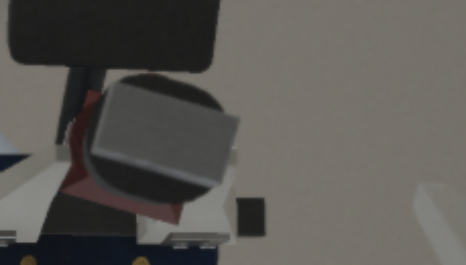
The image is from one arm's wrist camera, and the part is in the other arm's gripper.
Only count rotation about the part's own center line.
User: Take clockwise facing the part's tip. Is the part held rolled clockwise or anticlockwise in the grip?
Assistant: Clockwise
